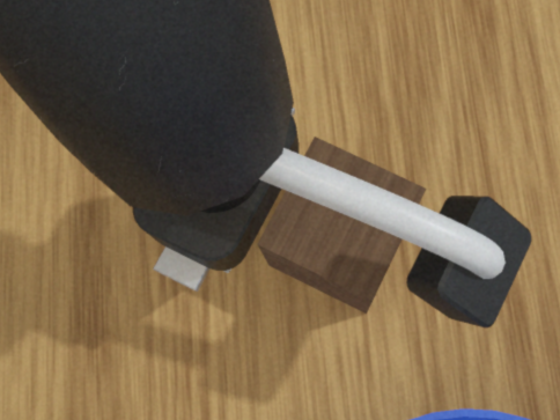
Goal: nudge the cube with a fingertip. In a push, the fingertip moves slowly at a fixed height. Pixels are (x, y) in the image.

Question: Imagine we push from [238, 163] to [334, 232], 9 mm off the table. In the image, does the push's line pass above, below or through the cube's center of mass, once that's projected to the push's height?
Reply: Through it

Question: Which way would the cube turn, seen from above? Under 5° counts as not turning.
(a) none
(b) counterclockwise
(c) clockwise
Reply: a
